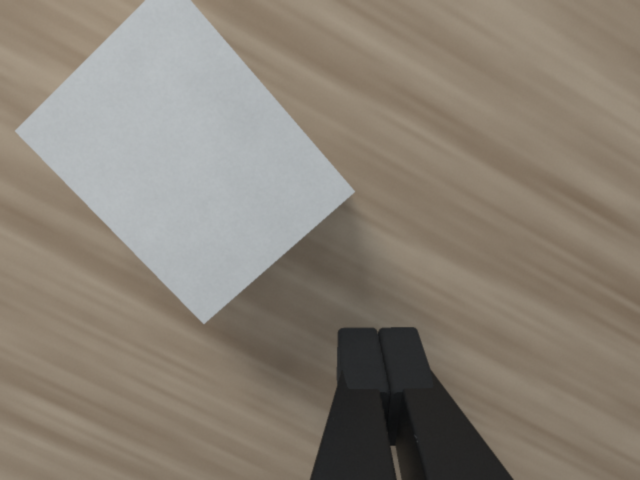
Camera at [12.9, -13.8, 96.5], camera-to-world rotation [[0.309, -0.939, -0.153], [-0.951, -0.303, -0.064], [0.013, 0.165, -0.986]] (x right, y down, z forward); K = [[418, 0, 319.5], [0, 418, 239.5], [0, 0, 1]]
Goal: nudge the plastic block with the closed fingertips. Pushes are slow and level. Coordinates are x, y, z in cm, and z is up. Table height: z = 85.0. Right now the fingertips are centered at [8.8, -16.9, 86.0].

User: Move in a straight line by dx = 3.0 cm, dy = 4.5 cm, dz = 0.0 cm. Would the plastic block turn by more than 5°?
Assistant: No
